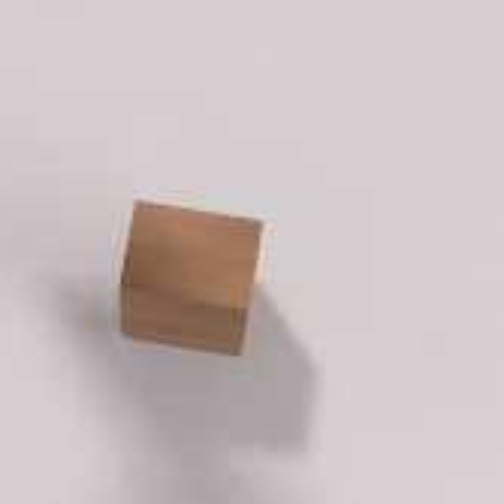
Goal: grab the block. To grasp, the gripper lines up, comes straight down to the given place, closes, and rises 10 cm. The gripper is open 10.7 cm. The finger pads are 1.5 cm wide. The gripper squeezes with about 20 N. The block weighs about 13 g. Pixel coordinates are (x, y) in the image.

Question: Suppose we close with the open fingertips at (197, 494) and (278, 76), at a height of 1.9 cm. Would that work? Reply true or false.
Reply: true
